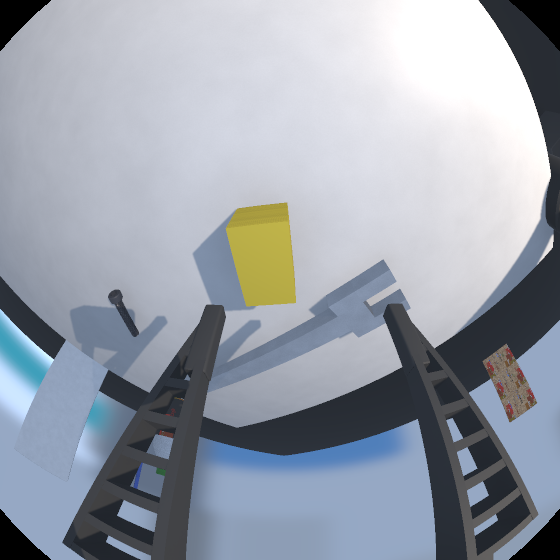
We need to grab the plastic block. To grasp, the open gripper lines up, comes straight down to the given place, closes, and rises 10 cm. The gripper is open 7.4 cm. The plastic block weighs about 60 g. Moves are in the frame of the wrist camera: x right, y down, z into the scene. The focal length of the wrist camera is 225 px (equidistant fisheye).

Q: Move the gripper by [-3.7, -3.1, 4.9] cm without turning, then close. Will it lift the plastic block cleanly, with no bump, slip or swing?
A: Yes.

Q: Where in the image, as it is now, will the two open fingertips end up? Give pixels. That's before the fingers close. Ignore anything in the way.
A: [192, 255] and [299, 253]

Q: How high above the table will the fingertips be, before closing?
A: 1.6 cm

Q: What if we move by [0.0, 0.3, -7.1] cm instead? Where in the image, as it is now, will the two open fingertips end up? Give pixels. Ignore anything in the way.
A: [127, 388] and [515, 363]

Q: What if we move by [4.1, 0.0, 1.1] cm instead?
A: [312, 308] and [435, 304]

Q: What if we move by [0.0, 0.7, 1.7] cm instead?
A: [232, 319] and [370, 318]

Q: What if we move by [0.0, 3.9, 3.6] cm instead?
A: [240, 363] and [356, 362]
